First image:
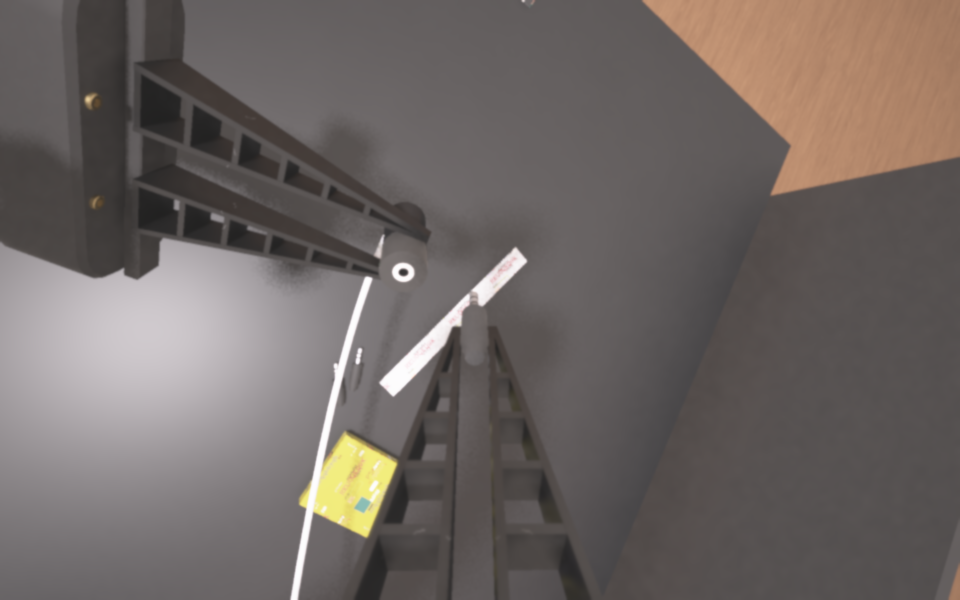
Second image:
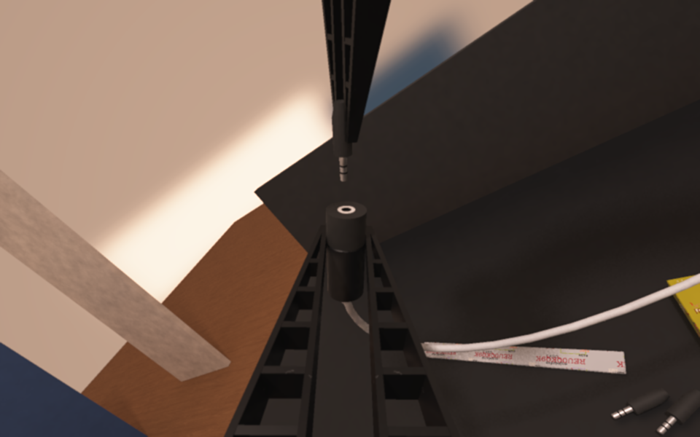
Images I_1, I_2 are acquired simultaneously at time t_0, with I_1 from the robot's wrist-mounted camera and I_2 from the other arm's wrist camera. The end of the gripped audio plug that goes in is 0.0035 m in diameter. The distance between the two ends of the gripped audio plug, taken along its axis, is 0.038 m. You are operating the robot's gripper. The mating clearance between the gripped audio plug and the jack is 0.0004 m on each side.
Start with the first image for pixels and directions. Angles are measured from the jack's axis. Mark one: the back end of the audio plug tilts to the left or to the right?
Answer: left
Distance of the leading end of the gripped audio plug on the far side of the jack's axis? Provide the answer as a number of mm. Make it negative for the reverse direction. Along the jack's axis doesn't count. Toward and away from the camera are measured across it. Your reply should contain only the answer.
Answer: 9.7
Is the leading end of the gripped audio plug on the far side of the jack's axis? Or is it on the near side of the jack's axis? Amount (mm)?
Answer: Far side, 9.7 mm
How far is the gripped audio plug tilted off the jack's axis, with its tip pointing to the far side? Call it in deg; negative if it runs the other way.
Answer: 5
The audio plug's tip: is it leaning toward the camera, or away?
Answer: away
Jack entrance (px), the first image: [403, 272]
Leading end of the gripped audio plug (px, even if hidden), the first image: [473, 294]
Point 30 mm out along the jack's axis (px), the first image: [401, 324]
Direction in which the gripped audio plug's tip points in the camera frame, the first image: [-0.02, -0.52, 0.86]
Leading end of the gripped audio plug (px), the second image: [344, 180]
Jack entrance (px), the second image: [346, 209]
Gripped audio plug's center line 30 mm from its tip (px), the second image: [341, 119]
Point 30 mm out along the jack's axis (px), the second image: [347, 138]
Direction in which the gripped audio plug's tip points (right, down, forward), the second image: [0.03, 0.83, 0.55]
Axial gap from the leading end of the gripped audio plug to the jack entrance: 3.1 mm
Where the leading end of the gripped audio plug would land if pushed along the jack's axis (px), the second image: [344, 186]
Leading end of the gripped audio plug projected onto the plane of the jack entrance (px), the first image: [472, 289]
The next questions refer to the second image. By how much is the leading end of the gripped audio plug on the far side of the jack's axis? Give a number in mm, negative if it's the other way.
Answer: 26.8
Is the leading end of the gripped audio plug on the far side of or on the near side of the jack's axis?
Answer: Far side
